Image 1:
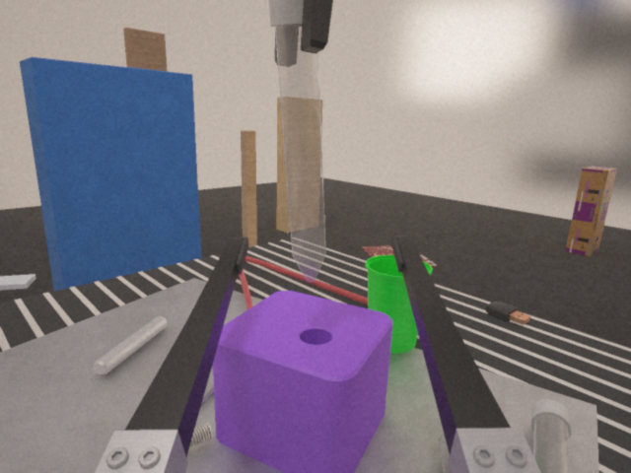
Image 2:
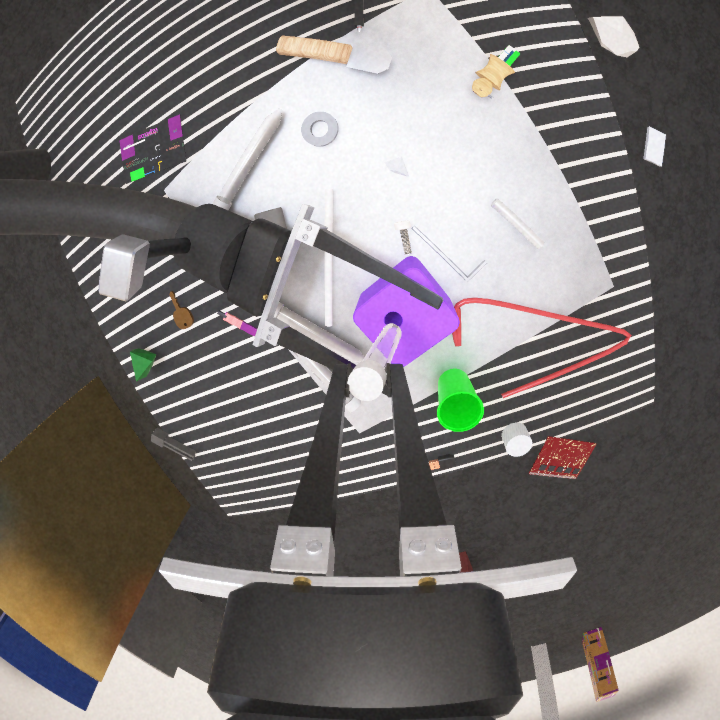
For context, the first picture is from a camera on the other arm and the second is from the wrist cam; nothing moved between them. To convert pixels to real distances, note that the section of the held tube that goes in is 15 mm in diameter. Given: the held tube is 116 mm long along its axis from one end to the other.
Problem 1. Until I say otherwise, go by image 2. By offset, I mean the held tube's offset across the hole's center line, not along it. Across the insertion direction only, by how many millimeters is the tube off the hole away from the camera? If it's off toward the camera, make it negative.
-3.1 mm
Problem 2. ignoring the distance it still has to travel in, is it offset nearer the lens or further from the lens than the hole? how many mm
nearer the lens, 3.1 mm
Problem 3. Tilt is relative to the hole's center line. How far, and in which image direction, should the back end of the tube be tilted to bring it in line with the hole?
6° to the right
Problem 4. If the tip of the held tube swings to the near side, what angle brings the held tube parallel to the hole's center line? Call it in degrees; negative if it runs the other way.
+7
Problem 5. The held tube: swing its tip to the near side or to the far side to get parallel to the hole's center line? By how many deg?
7° to the near side
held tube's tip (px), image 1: (310, 280)
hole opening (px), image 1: (315, 335)
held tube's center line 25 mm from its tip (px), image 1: (307, 230)
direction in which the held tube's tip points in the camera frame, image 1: [0.04, 0.91, 0.41]
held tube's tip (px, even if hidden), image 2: (393, 329)
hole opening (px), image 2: (393, 320)
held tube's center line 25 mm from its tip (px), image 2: (389, 337)
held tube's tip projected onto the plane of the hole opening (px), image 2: (394, 317)
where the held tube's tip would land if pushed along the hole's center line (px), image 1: (309, 335)
